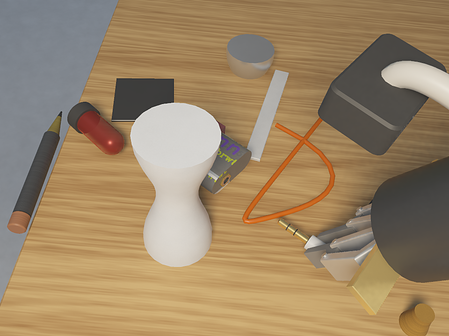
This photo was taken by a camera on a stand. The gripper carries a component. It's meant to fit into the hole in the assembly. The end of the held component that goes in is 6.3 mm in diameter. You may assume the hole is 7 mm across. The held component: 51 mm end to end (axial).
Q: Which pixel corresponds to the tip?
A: (279, 220)

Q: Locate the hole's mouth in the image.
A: (226, 180)

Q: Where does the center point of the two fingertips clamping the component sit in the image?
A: (318, 250)

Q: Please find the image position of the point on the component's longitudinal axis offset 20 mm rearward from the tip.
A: (298, 234)

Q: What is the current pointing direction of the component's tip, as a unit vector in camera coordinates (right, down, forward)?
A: [-0.78, -0.53, 0.33]

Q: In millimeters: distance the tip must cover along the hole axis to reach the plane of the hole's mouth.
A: 59 mm

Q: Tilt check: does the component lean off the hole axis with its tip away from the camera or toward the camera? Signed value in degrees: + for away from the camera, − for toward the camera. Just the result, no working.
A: -2

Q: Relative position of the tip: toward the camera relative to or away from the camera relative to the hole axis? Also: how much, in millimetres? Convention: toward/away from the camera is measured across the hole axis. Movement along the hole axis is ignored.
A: Unclear from this view: somewhere between 4 mm toward and 7 mm away. A closer look or another angle would help.

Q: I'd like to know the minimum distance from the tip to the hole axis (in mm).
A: 4
